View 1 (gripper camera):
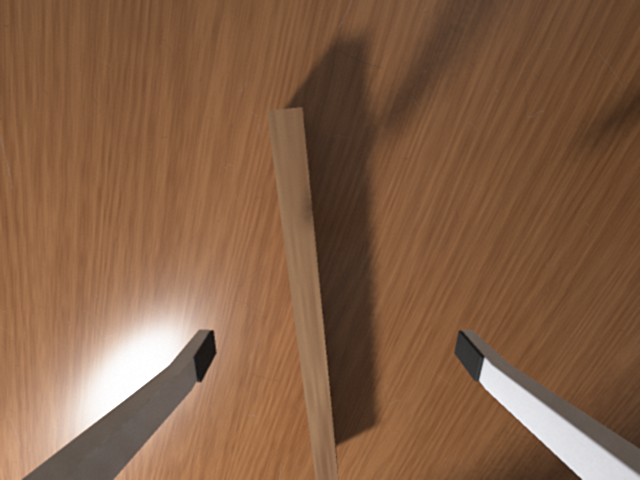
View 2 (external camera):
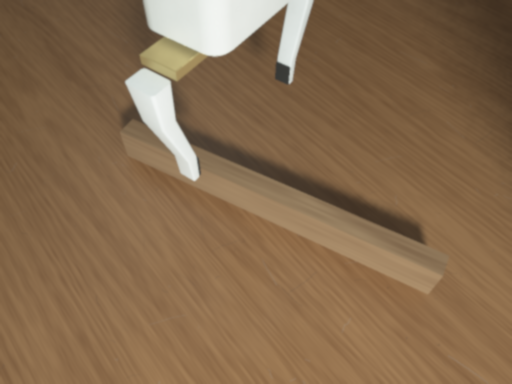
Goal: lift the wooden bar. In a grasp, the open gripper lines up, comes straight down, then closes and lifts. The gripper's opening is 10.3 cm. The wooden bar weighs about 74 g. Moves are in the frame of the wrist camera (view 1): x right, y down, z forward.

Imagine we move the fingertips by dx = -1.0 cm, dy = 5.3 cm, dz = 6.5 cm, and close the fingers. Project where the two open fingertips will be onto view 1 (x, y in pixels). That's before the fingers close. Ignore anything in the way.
(240, 382) and (391, 382)

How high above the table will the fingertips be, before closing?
2.0 cm

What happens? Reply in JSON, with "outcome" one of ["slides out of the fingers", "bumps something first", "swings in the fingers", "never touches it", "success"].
{"outcome": "success"}

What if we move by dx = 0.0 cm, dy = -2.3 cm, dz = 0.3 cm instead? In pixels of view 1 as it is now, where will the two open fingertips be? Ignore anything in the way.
(218, 287) and (452, 288)

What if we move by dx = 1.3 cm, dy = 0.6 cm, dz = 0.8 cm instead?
(251, 347) and (473, 347)

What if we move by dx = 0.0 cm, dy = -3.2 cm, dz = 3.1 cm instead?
(238, 260) and (426, 262)

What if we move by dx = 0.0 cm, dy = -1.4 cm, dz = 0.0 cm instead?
(215, 308) and (455, 309)

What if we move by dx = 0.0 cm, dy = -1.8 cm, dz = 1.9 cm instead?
(231, 290) and (436, 291)

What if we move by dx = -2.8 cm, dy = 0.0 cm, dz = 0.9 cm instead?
(163, 333) and (386, 334)

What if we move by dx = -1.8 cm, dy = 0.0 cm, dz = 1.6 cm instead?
(190, 328) and (401, 329)
